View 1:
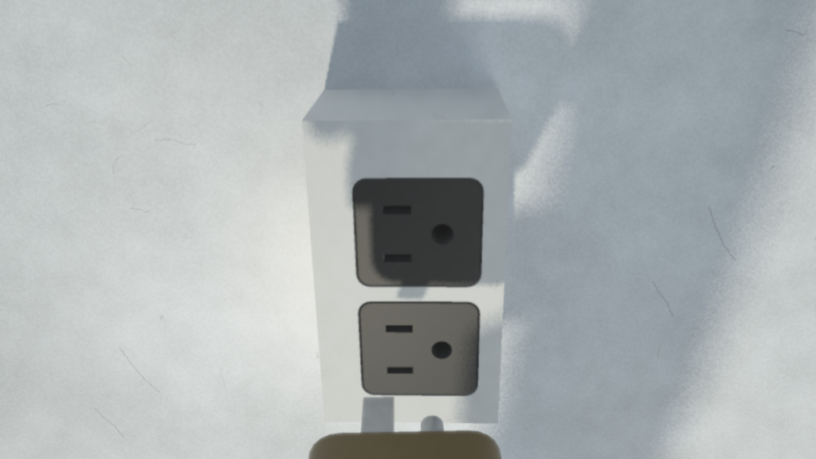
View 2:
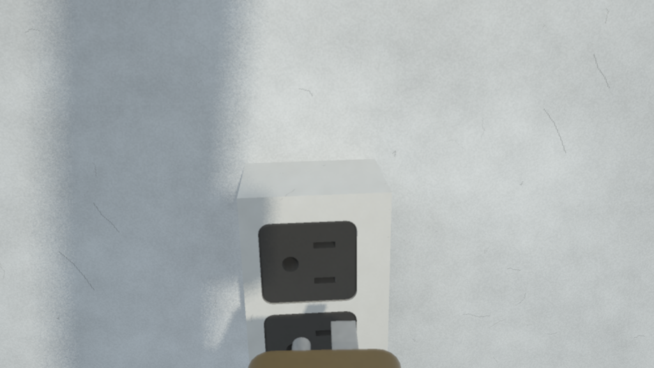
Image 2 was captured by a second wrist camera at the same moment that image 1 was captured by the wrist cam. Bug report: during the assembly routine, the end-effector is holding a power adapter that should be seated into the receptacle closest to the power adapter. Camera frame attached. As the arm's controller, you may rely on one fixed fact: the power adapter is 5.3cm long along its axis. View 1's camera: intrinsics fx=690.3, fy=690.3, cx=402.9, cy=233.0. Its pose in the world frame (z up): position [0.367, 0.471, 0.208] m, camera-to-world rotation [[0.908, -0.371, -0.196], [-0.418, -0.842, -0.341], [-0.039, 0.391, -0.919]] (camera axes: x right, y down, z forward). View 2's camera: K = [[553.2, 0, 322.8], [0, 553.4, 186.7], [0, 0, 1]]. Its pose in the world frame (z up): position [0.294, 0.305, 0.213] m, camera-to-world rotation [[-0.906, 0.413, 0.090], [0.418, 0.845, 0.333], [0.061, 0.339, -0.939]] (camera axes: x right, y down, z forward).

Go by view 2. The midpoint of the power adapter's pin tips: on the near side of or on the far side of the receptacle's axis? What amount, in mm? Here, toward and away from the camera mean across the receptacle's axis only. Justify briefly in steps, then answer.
View 2: leading end at [323, 343], receptacle at [308, 263]
View 1: leading end at [403, 424], receptacle at [419, 350]
Let g be the gap along the axis, d the offset away from view 2's camera, and s the offset to the right in view 2
s ≈ 2.3 mm
In view 2 it looks 21.1 mm out along the axis: 0.47 g + 0.88 d - 0.01 s = 21.1
In view 1 it looks 15.5 mm out along the axis: 0.54 g - 0.84 d + 0.08 s = 15.5
Solving: g = 35.9 mm, d = 4.8 mm
So: 4.8 mm to the far side
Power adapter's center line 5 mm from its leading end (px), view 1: [404, 439]
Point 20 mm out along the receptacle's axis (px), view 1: [417, 396]
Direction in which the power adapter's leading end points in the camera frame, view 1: [-0.01, -0.37, 0.93]
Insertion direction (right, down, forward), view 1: [0.04, -0.39, 0.92]
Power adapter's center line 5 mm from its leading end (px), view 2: [324, 355]
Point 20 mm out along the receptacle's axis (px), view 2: [311, 296]
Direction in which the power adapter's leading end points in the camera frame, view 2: [-0.01, -0.37, 0.93]
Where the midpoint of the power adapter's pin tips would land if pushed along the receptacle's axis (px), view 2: [316, 276]
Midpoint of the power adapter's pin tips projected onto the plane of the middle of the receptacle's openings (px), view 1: [409, 334]
